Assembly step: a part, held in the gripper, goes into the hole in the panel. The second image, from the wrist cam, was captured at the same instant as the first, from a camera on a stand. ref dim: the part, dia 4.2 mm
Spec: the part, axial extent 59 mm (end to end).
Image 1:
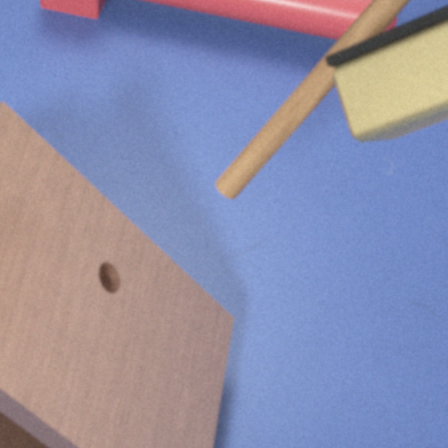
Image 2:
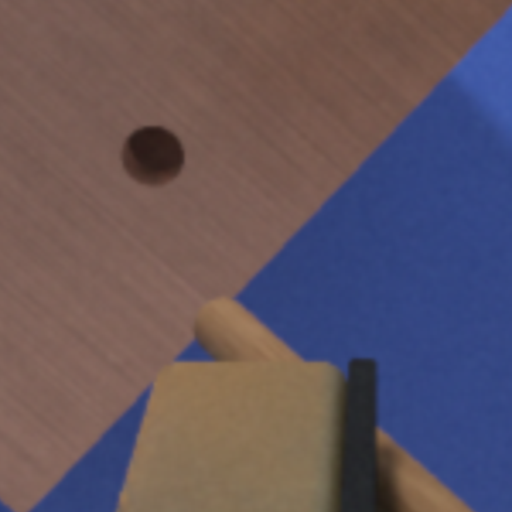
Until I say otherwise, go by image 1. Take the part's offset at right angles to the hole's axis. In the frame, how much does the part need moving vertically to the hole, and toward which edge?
7 mm, toward the bottom edge
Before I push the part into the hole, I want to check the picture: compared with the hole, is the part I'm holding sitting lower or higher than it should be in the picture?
higher
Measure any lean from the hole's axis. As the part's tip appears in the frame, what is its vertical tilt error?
Tip tilted down
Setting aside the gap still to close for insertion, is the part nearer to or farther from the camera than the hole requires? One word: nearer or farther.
farther
